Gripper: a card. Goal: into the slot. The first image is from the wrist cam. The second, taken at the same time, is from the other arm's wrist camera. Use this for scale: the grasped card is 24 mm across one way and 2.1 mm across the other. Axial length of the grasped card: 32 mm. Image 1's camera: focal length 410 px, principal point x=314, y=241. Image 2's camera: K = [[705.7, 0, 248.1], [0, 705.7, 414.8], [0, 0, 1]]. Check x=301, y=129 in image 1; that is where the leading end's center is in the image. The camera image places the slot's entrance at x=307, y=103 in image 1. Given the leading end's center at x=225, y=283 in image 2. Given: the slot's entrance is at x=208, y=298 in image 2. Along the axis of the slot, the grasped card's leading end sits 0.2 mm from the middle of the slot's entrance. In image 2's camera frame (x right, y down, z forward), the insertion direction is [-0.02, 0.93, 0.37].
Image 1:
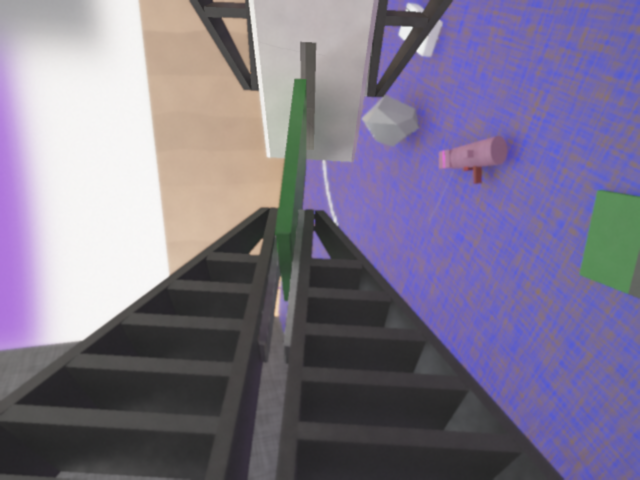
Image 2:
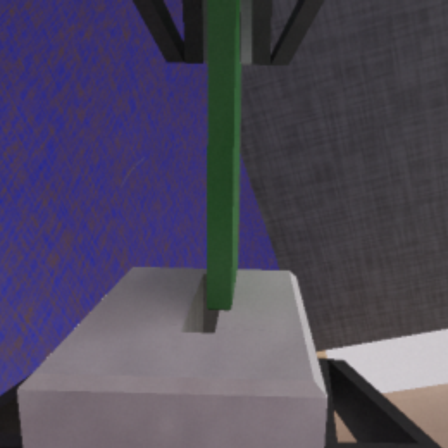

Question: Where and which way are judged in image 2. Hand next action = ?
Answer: Move the card 2 mm to the left and 6 mm nearer to the camera. Then push it straight in.
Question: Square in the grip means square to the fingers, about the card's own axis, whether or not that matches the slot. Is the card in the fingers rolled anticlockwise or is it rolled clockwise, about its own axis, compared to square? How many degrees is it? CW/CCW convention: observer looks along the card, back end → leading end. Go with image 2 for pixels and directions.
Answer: 0.0°
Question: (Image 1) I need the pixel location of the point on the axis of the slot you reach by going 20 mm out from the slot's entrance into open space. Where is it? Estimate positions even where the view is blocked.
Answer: x=299, y=188
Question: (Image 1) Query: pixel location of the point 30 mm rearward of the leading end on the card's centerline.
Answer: x=287, y=261
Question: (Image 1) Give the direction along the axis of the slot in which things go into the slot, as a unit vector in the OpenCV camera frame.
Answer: [0.06, -0.86, 0.51]
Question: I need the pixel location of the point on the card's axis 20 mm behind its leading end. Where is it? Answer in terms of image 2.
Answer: x=227, y=63
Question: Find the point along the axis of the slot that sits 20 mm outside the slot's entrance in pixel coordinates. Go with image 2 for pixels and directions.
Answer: x=208, y=57
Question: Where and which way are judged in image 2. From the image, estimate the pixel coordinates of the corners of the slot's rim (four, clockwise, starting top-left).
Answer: x=203, y=273, x=227, y=274, x=214, y=333, x=180, y=332
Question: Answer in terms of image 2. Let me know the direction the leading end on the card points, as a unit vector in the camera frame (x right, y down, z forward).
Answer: [-0.02, 0.93, 0.37]
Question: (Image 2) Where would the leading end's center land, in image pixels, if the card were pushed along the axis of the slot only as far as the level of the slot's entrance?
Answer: x=225, y=284
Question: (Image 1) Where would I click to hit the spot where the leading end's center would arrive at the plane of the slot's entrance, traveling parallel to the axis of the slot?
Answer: x=301, y=128
